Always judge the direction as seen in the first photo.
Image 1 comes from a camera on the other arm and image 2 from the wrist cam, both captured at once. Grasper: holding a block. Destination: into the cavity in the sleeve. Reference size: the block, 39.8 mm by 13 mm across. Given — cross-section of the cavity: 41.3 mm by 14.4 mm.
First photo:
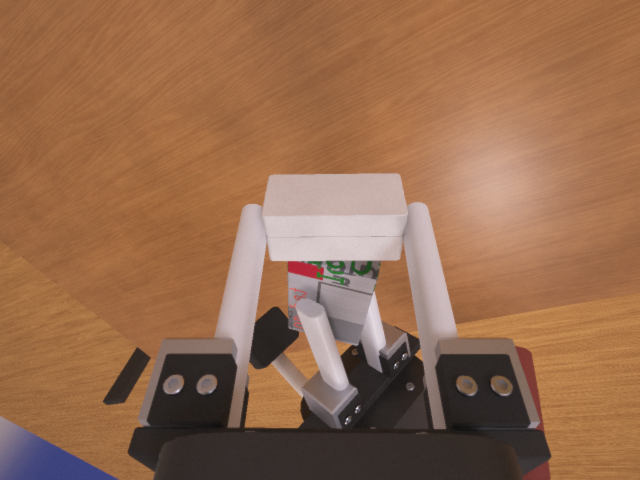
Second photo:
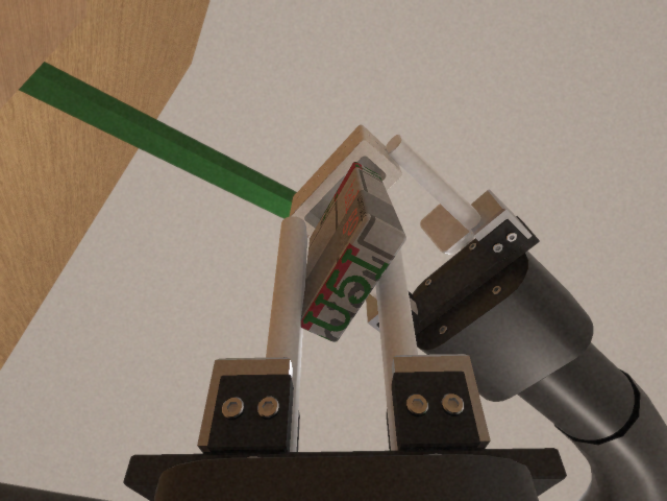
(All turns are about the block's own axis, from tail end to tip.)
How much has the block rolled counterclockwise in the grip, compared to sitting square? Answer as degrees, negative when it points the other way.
30
